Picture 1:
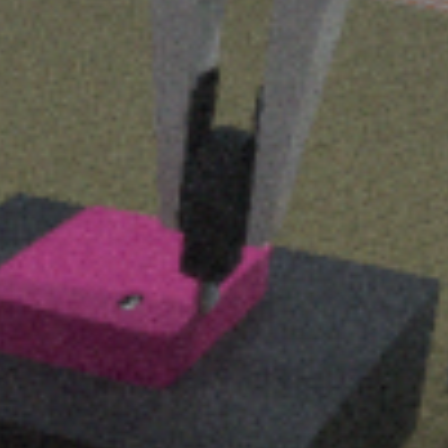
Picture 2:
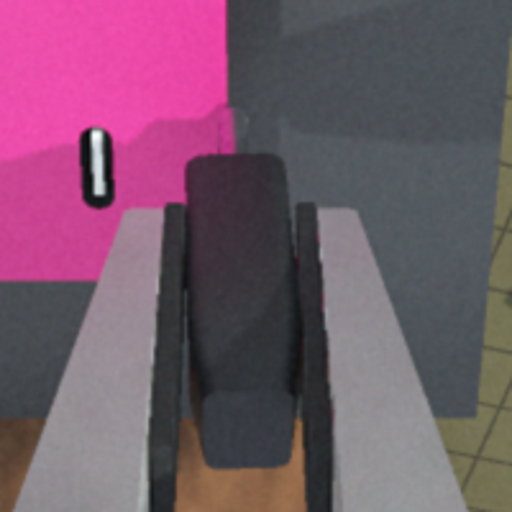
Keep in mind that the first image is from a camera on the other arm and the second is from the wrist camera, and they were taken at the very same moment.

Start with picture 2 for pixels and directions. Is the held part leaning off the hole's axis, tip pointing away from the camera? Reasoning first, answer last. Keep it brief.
If it were straight, the held part would be seen about 34° from end-on
It's seen about 41° from end-on
Its rear end leans 41 - 34 = 7° away from the camera, so its tip points toward the camera
Answer: no

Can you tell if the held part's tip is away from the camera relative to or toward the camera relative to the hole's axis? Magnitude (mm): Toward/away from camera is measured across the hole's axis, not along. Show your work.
Picture 2: tip at (231, 143), hole at (97, 168)
Picture 1: tip at (204, 307), hole at (130, 300)
Let g be the gap along the axis, d the offset away from picture 2's camera, and s the offset to the right in picture 2
s ≈ 11.4 mm
In picture 2 it looks -3.6 mm out along the axis: 0.58 g + 0.81 d - 0.06 s = -3.6
In picture 1 it looks 0.3 mm out along the axis: 0.94 g - 0.32 d - 0.14 s = 0.3
Solving: g = 0.6 mm, d = -4.1 mm
Answer: 4.1 mm toward

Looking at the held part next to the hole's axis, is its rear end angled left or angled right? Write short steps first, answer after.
Tip at (231, 143)
30 mm back along its center line: (247, 428)
If it were straight, that would be at (229, 394)
The difference has a component of 22.4 px right
At about 14.53 px/mm, that's 22.4 / 14.53 = 1.5 mm
Its rear end leans asin(1.5 / 30) = 3° that way, so its tip points left
Answer: right

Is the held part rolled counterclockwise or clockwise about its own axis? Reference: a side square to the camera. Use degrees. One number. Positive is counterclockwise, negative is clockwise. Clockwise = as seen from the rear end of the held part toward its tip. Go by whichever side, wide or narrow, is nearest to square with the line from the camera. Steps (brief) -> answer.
Across its tip, its midline runs from (217, 143) to (246, 143)
Square to the camera, that would run from (217, 144) to (246, 142)
So it's rolled about 2° clockwise
Answer: -2

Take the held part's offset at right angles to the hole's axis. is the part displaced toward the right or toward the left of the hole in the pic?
toward the right
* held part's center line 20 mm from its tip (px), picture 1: (220, 195)
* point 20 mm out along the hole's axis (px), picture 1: (144, 184)
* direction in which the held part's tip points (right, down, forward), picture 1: [-0.04, 0.87, 0.49]
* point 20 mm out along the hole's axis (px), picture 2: (74, 324)
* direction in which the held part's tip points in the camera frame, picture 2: [-0.04, -0.54, 0.84]
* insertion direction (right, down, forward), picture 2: [0.00, -0.44, 0.90]
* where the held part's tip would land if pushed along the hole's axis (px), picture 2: (231, 139)
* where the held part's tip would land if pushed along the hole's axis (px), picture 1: (204, 310)

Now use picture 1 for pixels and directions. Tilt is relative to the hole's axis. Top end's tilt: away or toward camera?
toward

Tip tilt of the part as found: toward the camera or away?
As found, the tip is tilted 7° away from the camera.
